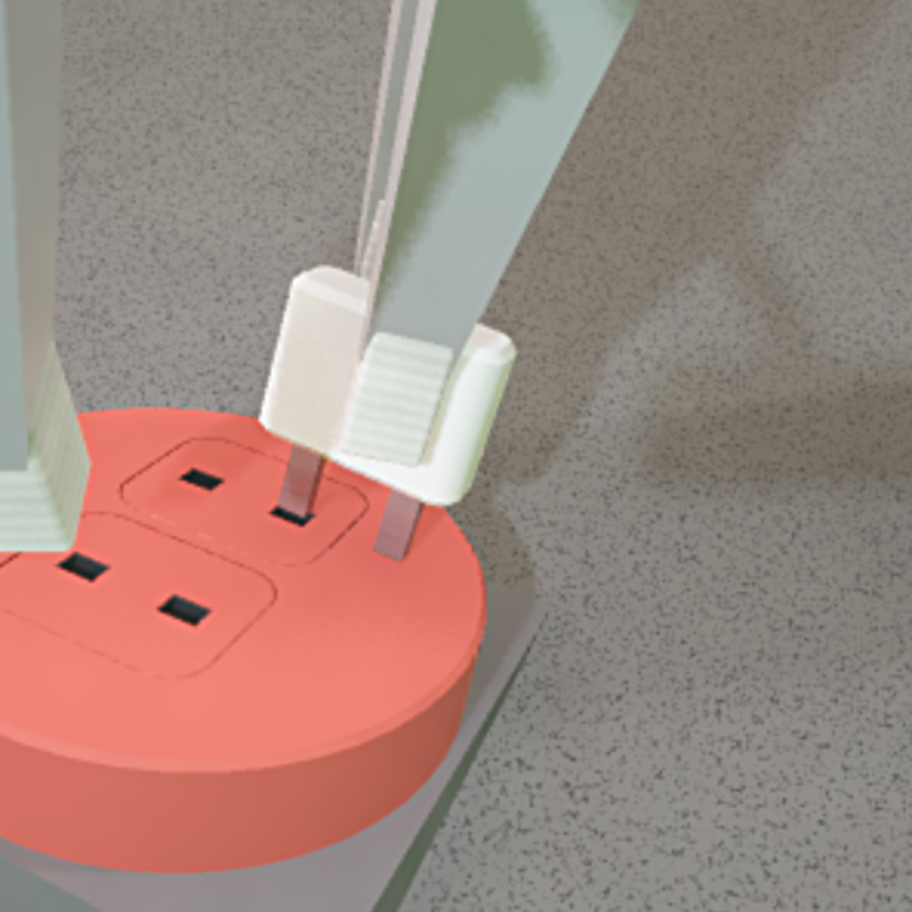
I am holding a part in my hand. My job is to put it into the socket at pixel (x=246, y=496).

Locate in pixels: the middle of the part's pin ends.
(341, 531)

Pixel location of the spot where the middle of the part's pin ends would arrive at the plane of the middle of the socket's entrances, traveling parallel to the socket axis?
(340, 537)

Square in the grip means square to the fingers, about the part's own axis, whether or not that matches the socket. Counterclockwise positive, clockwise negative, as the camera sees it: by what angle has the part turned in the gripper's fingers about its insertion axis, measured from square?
-27°

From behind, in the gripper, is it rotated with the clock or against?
with

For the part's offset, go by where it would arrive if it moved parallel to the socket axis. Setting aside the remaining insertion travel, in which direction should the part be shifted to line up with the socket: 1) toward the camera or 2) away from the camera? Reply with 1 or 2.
2

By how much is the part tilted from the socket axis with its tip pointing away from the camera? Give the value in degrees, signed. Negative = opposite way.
-3

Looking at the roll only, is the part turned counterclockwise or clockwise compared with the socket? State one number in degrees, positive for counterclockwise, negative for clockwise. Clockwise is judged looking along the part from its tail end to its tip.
1

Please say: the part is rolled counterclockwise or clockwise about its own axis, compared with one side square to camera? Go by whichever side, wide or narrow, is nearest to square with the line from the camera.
clockwise
